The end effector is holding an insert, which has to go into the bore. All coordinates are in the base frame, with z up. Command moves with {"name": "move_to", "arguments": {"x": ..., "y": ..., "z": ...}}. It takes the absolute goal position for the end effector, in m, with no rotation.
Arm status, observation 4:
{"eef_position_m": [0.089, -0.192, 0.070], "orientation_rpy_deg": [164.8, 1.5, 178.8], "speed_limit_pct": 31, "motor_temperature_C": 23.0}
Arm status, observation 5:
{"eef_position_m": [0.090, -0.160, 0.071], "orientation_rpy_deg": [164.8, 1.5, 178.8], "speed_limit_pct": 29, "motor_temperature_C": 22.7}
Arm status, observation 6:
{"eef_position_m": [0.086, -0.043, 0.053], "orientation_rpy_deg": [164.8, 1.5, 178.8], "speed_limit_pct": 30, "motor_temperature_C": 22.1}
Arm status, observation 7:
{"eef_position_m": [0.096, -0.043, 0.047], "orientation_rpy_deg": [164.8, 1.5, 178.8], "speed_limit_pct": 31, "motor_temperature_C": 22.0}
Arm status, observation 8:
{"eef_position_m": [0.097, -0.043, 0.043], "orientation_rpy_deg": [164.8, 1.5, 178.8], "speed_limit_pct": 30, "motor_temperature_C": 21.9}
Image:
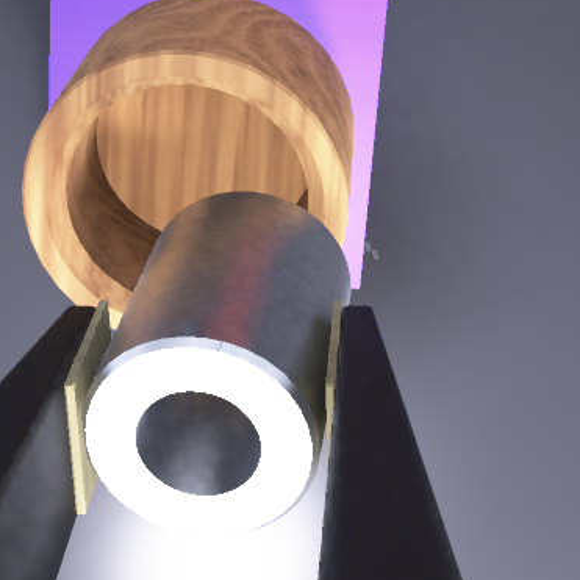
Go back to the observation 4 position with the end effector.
{"name": "move_to", "arguments": {"x": 0.089, "y": -0.192, "z": 0.070}}
